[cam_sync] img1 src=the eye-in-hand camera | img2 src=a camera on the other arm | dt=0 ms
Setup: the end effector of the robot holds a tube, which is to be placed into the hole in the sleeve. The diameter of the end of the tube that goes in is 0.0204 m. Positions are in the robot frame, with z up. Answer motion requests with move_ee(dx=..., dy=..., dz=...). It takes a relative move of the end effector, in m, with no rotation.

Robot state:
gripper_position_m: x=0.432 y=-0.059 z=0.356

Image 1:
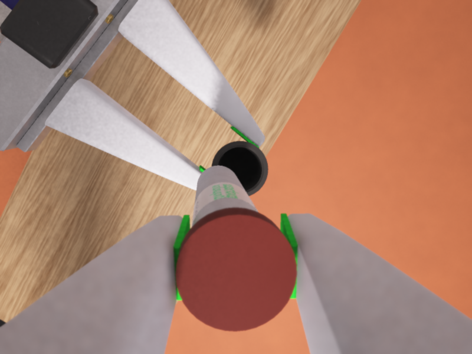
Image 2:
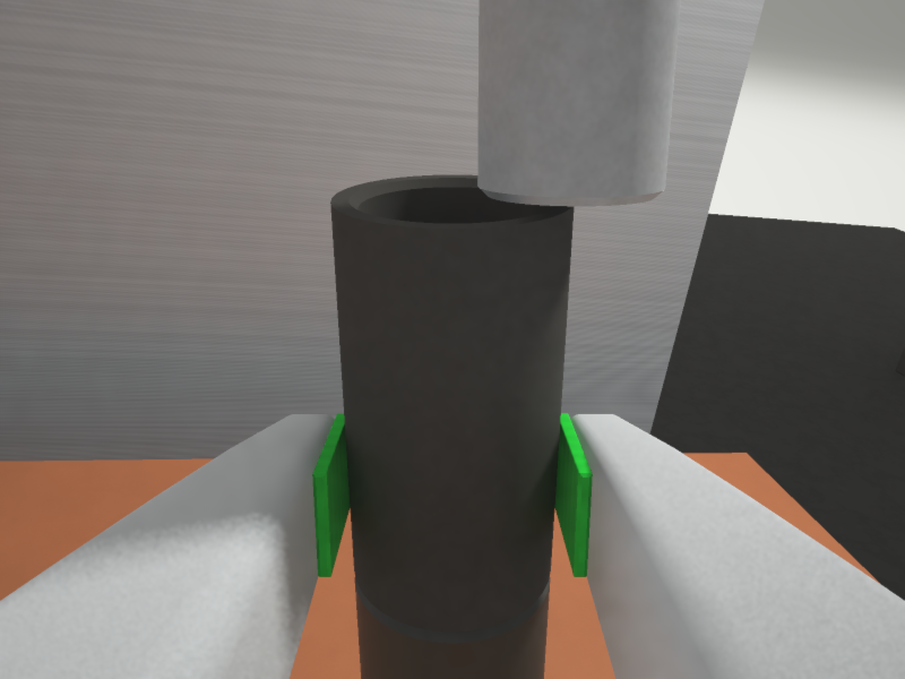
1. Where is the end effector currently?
x=0.432 y=-0.059 z=0.356
